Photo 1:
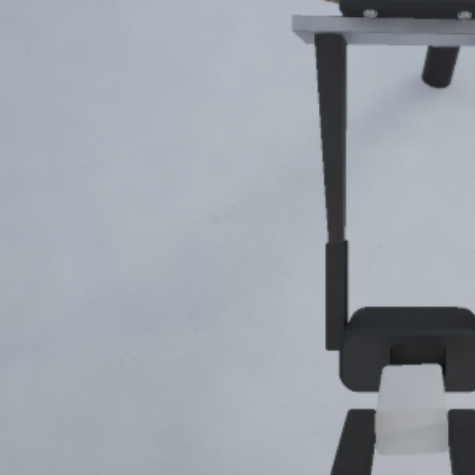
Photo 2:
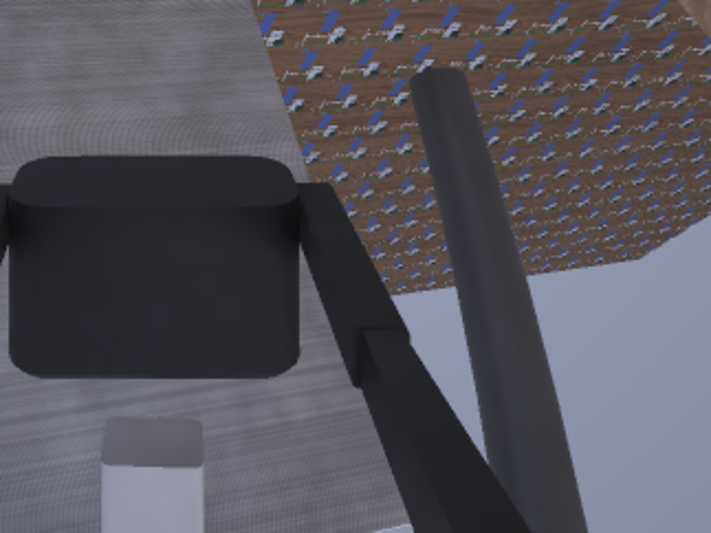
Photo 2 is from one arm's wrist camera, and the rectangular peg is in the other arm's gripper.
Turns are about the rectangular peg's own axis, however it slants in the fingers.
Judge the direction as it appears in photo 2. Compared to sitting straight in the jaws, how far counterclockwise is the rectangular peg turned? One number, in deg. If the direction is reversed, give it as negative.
-2.6
